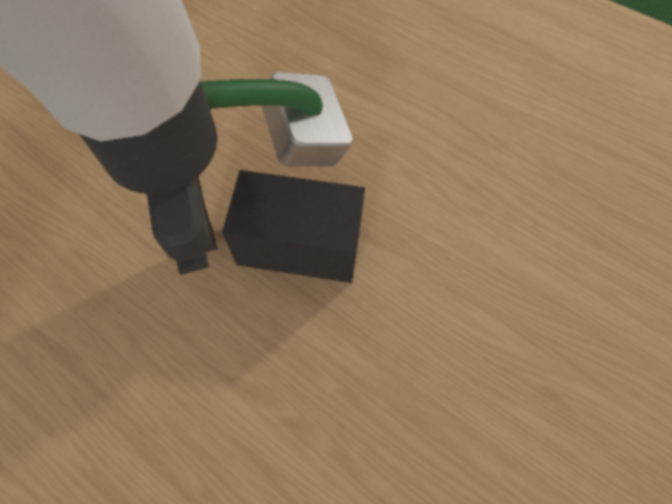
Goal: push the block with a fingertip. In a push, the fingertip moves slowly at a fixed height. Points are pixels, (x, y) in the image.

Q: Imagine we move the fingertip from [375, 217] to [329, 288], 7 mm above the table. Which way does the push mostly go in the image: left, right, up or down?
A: down

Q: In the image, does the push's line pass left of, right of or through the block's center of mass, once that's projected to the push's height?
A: Right of it

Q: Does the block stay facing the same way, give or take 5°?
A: No.
